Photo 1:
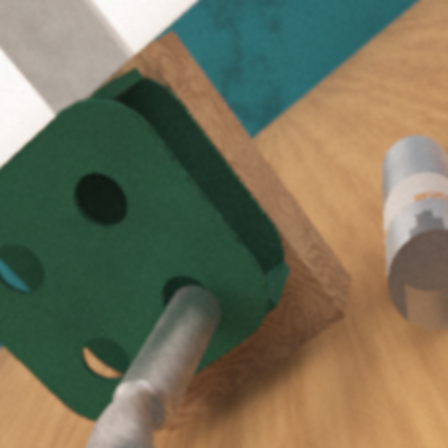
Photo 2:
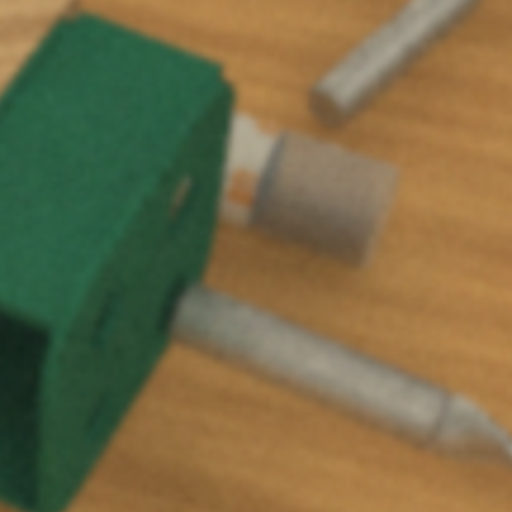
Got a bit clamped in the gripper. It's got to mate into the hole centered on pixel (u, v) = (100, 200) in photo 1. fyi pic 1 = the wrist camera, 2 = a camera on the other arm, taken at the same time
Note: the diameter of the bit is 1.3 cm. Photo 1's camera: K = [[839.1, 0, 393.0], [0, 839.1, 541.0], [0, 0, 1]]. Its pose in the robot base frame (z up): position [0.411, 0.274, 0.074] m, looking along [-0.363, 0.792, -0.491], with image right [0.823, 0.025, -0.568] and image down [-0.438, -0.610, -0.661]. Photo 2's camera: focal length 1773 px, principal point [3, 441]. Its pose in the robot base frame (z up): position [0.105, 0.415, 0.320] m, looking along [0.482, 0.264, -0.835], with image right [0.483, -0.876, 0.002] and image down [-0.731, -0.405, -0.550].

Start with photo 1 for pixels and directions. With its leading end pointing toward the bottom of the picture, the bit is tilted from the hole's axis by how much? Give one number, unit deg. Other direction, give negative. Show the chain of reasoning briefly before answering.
Leading end at [197, 307]
50 mm back along its center line: [149, 395]
If it were straight, that would be at [149, 395]
The difference has a component of 0.1 px toward the top of the picture
At about 4.15 px/mm, that's 0.1 / 4.15 = 0.0 mm
Its tail end leans asin(0.0 / 50) = 0° that way
=> 0
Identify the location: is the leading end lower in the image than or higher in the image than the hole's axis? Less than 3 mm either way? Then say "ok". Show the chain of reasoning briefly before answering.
Leading end at [197, 307], hole at [100, 200]
Gap along the axis ≈ 1.3 mm
Pushed straight in, it lands at [198, 305]
Its miss has a component of 105.7 px toward the bottom of the picture
Scale that way ≈ 3.92 px/mm
Offset = 105.7 / 3.92 = 27.0 mm
=> Lower
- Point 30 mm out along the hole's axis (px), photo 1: [60, 239]
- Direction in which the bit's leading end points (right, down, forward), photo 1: [0.02, -0.61, 0.79]
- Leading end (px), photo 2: [178, 309]
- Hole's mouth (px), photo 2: [184, 201]
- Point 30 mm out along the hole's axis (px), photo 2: [333, 262]
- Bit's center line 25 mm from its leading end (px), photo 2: [292, 358]
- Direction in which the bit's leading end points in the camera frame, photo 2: [-0.88, -0.40, 0.26]
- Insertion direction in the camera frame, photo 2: [-0.88, -0.40, 0.26]
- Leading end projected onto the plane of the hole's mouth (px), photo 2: [173, 307]
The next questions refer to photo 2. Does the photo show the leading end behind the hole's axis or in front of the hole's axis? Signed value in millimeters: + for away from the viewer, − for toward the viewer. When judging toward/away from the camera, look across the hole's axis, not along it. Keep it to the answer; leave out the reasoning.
27.8
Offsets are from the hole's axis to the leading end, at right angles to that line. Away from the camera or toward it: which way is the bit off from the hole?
away
